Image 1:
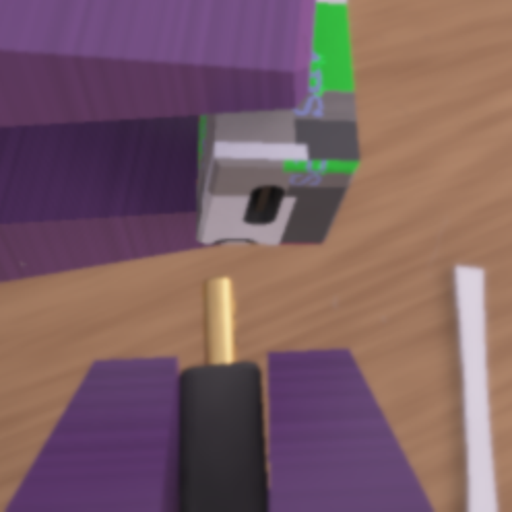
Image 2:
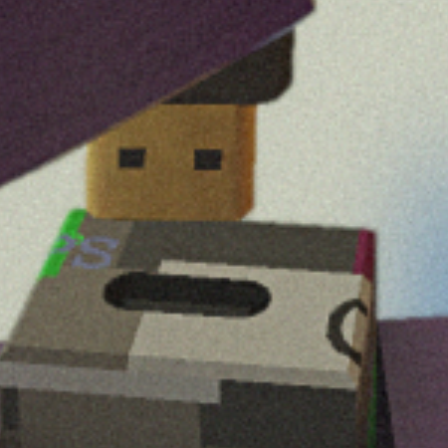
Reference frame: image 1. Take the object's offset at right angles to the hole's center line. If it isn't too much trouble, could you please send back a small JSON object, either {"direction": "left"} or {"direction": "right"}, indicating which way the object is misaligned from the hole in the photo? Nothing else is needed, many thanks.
{"direction": "left"}
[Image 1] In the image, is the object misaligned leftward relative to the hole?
Yes
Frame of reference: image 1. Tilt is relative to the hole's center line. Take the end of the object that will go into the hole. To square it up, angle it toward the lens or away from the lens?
Away from the lens
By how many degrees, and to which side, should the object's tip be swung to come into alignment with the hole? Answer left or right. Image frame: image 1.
3 degrees, right
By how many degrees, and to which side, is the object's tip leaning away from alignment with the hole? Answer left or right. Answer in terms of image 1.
3 degrees, left
